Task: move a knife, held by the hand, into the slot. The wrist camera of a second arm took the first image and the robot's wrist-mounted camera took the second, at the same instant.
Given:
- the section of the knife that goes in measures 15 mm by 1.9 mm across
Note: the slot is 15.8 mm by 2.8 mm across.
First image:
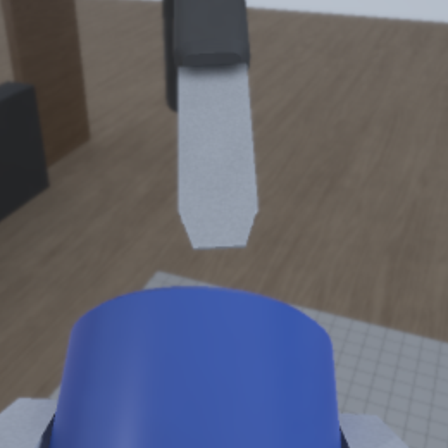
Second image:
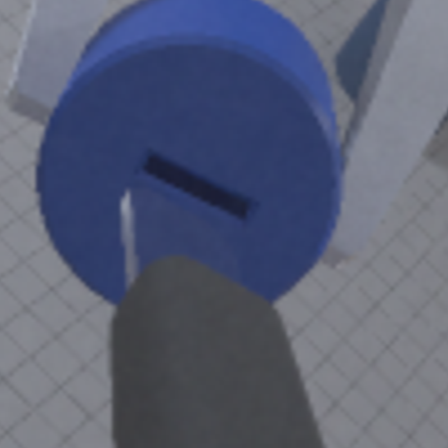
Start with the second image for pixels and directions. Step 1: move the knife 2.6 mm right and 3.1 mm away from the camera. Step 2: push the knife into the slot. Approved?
No. Tilt the knife's rear end 5.6° left and 4.1° away from the camera, pivoting on its tip. Turn it 4.8° counterclockwise, as seen from its rear end. Then make that move, and slide it straight in.
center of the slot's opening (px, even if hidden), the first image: (195, 345)
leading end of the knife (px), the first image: (219, 247)
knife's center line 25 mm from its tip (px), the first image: (215, 137)
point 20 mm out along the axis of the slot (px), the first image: (200, 243)
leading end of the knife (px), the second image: (174, 207)
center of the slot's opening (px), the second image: (196, 189)
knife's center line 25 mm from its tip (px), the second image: (185, 268)
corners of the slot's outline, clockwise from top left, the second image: (150, 155), (251, 205), (242, 222), (141, 172)
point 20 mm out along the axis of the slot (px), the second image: (189, 239)
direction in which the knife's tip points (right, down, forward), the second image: [-0.14, -0.20, 0.97]
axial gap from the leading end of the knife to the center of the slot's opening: 18.0 mm
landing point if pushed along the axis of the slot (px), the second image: (181, 165)
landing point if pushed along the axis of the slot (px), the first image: (216, 340)
